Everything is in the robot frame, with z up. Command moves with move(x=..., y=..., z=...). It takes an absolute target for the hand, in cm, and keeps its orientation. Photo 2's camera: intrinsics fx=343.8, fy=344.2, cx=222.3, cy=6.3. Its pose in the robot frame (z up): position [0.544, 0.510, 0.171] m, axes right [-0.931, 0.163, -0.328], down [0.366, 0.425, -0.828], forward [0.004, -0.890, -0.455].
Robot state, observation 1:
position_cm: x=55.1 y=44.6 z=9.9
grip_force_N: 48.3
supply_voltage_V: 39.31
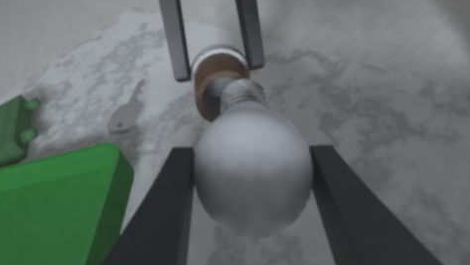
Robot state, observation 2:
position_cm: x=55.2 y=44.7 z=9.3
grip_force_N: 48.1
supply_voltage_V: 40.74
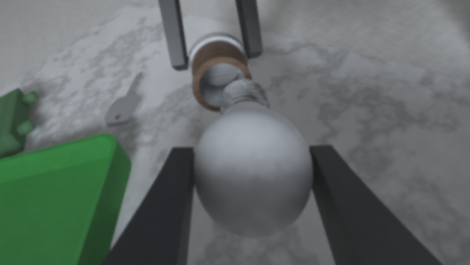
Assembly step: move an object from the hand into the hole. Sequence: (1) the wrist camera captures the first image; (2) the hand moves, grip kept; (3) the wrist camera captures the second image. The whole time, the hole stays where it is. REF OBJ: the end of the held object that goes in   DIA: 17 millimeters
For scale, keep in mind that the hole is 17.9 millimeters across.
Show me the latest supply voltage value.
40.74 V
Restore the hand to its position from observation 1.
move(x=55.1, y=44.6, z=9.9)
